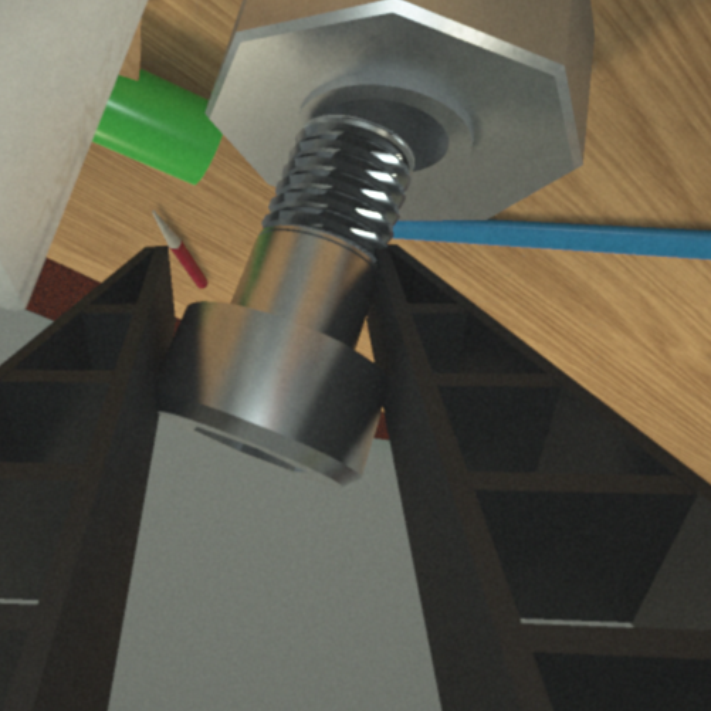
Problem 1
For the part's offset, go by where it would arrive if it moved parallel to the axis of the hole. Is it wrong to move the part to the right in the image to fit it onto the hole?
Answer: No
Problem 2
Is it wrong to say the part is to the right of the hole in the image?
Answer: Yes
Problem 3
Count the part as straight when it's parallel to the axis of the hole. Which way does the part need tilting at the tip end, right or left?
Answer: Left
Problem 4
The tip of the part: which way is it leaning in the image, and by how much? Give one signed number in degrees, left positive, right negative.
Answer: -6°
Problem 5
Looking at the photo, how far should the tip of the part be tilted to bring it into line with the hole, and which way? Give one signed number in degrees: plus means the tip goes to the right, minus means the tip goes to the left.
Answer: -6°
